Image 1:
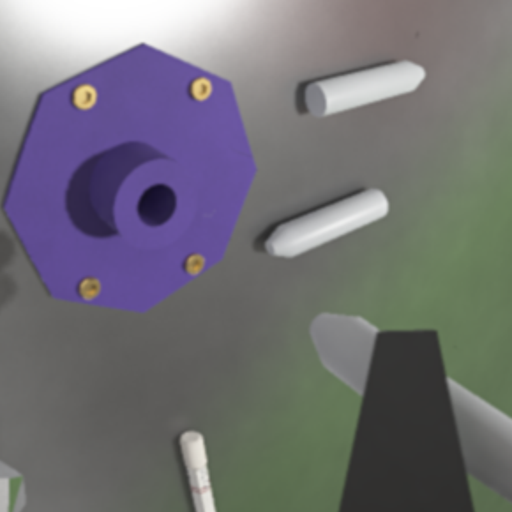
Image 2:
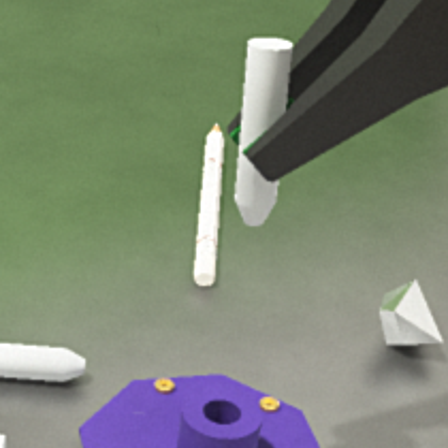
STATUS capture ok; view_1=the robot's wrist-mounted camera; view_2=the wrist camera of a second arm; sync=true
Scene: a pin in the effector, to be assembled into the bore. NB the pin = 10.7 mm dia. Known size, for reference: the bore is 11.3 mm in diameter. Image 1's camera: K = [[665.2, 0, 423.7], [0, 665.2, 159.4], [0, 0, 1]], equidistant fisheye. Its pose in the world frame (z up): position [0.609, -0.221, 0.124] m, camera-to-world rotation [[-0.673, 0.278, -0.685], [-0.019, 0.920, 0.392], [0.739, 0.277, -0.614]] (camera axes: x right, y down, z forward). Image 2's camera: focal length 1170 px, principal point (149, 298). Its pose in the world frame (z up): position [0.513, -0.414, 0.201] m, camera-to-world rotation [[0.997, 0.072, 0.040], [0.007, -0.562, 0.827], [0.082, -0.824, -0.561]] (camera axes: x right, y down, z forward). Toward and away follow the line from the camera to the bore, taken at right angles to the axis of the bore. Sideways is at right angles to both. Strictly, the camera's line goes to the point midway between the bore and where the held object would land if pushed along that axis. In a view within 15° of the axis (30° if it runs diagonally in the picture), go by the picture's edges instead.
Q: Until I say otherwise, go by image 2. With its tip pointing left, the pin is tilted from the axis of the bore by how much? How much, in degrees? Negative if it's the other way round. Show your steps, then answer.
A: Tip at (253, 222)
30 mm back along its center line: (263, 112)
If it were straight, that would be at (269, 118)
The difference has a component of 6.3 px left
At about 4.04 px/mm, that's 6.3 / 4.04 = 1.6 mm
Its back end leans asin(1.6 / 30) = 3° that way, so its tip points right
=> -3
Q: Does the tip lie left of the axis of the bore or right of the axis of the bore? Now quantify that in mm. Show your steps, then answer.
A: Tip at (253, 222), bore at (221, 411)
Gap along the axis ≈ 64.4 mm
Pushed straight in, it lands at (224, 412)
Its miss has a component of 2.4 px right
Scale that way ≈ 3.43 px/mm
Offset = 2.4 / 3.43 = 0.7 mm
=> 0.7 mm right
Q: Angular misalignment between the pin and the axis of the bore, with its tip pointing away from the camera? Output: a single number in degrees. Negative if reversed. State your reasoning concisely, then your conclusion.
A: Tip at (253, 222)
30 mm back along its center line: (263, 112)
If it were straight, that would be at (269, 118)
The difference has a component of 5.9 px away from the camera
At about 1.7 px/mm, that's 5.9 / 1.7 = 3.5 mm
Its back end leans asin(3.5 / 30) = 7° that way, so its tip points towards the camera
=> -7
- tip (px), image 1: (319, 324)
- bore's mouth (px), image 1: (157, 205)
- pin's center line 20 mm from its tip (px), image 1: (402, 385)
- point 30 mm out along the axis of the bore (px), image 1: (219, 251)
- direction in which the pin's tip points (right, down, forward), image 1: [-0.75, -0.38, 0.54]
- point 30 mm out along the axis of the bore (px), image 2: (234, 328)
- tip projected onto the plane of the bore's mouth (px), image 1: (154, 206)
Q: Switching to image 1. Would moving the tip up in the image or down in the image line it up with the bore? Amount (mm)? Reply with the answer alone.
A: 0.5 mm up
